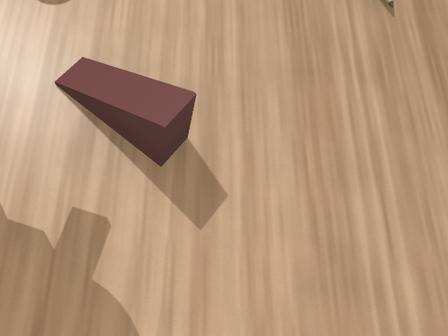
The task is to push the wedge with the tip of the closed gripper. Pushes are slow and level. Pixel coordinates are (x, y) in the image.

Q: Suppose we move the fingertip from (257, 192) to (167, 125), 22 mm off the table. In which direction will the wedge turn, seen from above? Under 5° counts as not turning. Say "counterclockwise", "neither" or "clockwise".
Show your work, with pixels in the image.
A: In the image, it goes mostly left.
The center of mass is at (134, 108). Projected to the push's height, it's at (134, 101).
The push's line passes through the center of mass.
Pushing left, through the center of mass, slides it with almost no turn.
Answer: neither
